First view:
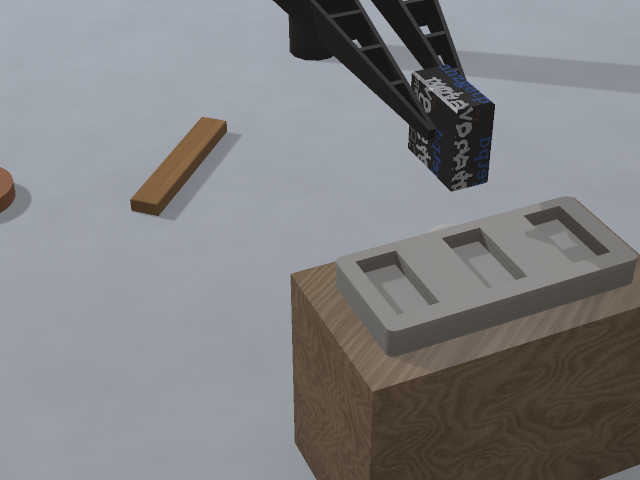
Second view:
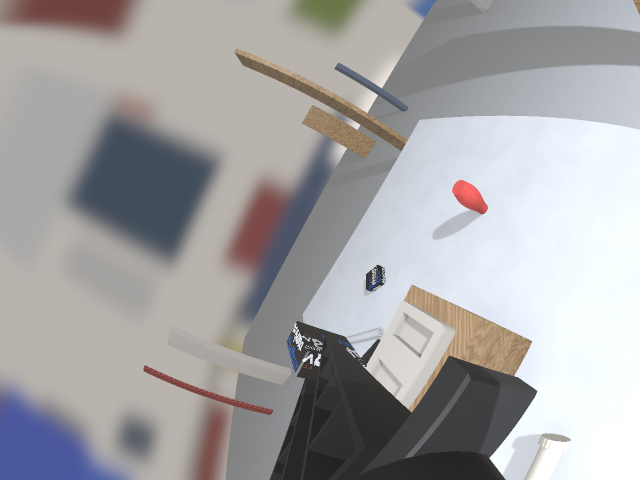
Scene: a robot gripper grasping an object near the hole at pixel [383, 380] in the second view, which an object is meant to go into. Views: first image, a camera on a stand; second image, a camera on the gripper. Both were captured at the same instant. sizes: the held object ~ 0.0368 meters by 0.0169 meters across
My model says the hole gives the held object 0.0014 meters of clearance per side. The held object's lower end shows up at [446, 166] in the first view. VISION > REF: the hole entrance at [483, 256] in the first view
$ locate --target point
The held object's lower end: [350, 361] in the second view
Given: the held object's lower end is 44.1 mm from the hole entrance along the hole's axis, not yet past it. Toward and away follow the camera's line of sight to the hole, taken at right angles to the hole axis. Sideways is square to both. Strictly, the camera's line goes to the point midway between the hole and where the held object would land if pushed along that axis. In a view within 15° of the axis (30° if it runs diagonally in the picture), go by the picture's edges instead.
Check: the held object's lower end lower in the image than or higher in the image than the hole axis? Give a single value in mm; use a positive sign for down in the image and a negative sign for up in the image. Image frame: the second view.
-8.9
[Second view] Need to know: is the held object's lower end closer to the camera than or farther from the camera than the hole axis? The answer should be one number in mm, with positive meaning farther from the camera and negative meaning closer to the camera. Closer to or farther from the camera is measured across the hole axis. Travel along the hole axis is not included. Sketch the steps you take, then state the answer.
The second view: leading end at [350, 361], hole at [383, 380]
The first view: leading end at [446, 166], hole at [483, 256]
Let g be the gap along the axis, d the offset away from the second view's camera, and s the offset downward in the second view
s ≈ -8.9 mm
In the second view it looks 23.0 mm out along the axis: 0.77 g + 0.64 d + 0.02 s = 23.0
In the first view it looks 35.5 mm out along the axis: 0.81 g - 0.28 d + 0.52 s = 35.5
Solving: g = 43.8 mm, d = -16.5 mm
Answer: -16.5
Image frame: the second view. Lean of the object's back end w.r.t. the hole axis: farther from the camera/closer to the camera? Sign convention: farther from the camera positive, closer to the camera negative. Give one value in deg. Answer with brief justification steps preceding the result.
If it were straight, the object would be seen about 58° from end-on
It's seen about 58° from end-on
Its back end leans 58 - 58 = 0°
Answer: 0
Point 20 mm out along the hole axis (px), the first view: [487, 218]
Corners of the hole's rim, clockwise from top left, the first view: [441, 238], [479, 227], [527, 276], [487, 288]
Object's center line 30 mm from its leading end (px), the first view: [451, 102]
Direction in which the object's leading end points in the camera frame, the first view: [0.00, 0.81, 0.58]
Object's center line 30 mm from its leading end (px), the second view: [307, 349]
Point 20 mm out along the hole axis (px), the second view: [362, 377]
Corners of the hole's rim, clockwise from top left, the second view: [378, 357], [403, 385], [388, 406], [367, 376]
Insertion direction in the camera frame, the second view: [0.87, 0.41, 0.27]
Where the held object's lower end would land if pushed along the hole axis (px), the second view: [400, 371]
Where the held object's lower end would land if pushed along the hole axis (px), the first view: [440, 252]
